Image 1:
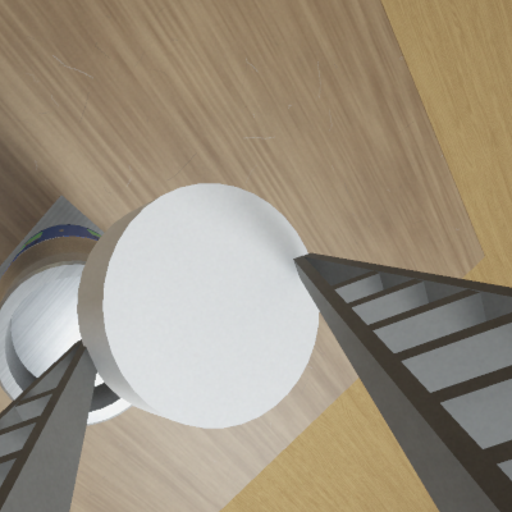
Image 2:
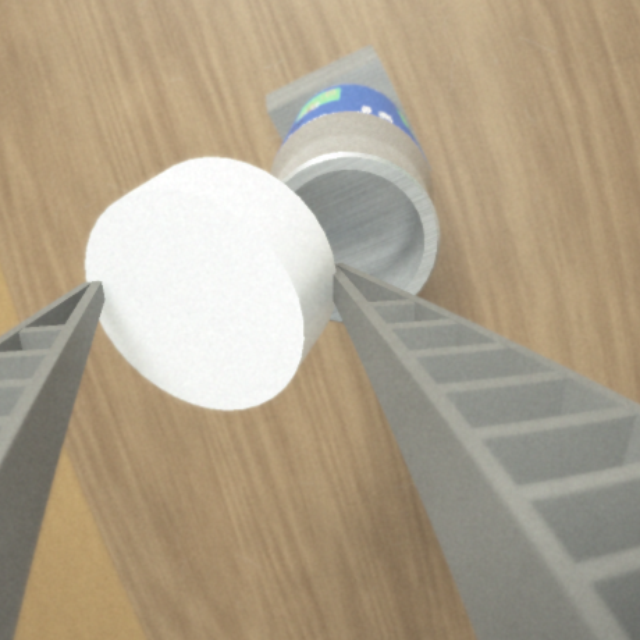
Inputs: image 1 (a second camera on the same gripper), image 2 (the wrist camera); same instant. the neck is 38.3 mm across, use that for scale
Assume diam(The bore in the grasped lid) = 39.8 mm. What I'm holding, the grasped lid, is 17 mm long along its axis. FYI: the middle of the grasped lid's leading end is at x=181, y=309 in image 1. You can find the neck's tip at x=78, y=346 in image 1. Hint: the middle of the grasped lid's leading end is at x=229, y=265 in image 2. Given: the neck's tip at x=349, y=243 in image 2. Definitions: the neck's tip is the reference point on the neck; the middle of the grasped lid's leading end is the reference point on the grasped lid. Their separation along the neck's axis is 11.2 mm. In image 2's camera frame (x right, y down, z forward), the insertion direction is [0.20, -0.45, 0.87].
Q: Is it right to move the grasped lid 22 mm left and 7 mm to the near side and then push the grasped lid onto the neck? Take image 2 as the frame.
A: No. That move goes the wrong way. Swing the grasped lid's back end 15° right and 10° to the near side, pivoting on its leading end. Shift the grasped lid 22 mm right and 7 mm to the near side. Then slide it straight on.
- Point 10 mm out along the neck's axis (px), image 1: x=79, y=358
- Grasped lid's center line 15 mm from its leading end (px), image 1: x=215, y=306
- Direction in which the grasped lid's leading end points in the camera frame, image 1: [-0.44, -0.02, 0.90]
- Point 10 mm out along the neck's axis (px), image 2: x=349, y=260
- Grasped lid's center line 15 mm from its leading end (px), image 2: x=191, y=302
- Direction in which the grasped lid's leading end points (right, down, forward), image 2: [0.47, -0.50, 0.73]
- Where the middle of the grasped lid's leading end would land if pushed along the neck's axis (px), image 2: x=239, y=246
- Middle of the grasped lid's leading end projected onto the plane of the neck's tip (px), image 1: x=172, y=300

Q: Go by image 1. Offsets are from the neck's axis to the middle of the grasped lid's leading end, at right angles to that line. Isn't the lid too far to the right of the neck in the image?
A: Yes

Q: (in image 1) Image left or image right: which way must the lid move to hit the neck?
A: Image left
